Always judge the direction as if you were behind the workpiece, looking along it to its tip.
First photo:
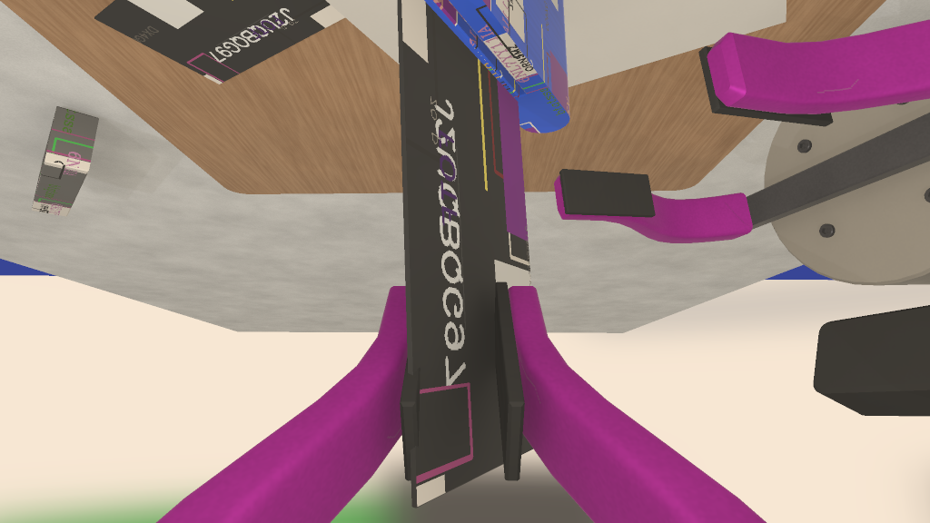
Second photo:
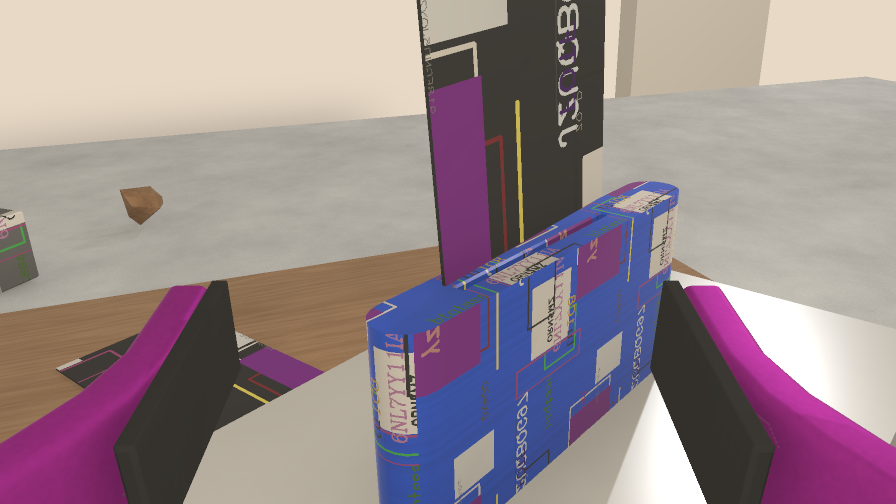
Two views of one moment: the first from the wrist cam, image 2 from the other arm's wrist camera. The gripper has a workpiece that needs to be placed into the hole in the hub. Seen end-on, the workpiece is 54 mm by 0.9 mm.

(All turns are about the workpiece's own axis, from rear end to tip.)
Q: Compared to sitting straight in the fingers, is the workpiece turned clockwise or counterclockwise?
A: Counterclockwise
